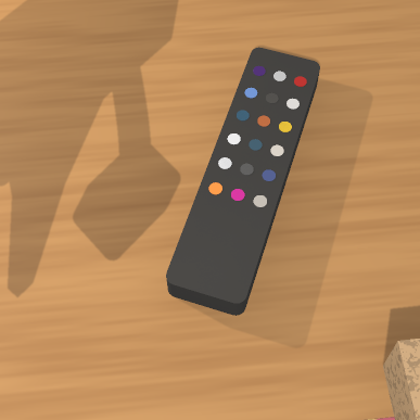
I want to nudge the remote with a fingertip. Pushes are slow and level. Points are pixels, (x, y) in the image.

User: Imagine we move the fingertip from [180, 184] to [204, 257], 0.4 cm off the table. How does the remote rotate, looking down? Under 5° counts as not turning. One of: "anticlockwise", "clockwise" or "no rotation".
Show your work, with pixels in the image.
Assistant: In the image, it goes mostly down.
The center of mass is at [248, 171].
The push's line passes left of the center of mass.
Pushing down, left of the center of mass, turns it counterclockwise.
Answer: anticlockwise
